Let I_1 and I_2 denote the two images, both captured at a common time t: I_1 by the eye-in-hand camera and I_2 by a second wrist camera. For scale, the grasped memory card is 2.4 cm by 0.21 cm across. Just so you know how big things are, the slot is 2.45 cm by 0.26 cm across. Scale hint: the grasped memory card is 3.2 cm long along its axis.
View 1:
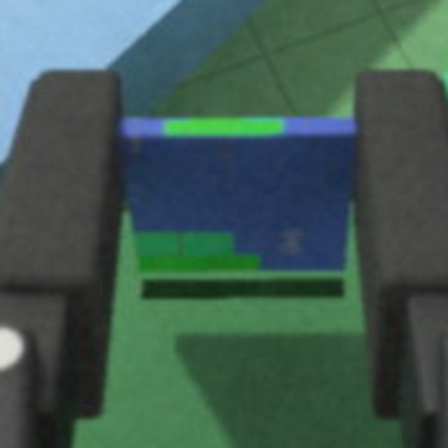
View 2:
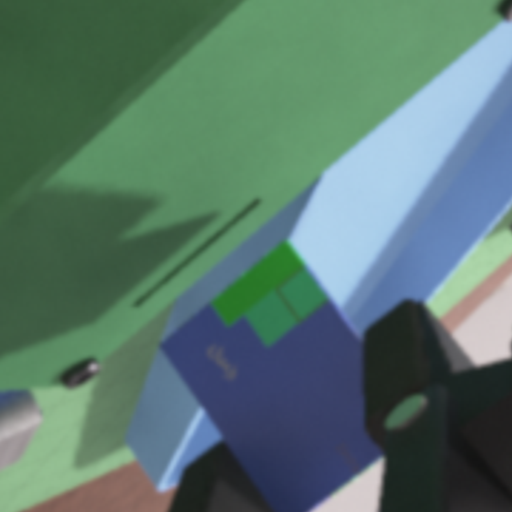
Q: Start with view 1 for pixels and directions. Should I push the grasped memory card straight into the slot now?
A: Yes. It's lined up and straight, so guide it straight in.
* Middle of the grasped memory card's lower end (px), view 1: (242, 263)
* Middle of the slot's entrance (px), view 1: (243, 288)
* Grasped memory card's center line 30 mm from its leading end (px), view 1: (237, 136)
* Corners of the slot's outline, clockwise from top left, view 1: (141, 279), (344, 277), (345, 297), (141, 299)
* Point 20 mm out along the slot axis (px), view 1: (240, 212)
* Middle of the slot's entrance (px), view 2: (195, 254)
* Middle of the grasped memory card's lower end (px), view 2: (223, 292)
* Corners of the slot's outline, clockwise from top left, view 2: (129, 307), (256, 198), (263, 200), (137, 307)
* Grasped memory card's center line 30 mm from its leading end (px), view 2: (347, 466)
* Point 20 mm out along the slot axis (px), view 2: (276, 366)
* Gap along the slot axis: 7 mm
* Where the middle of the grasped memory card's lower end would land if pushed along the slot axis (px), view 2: (195, 254)
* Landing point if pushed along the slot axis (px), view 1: (243, 289)
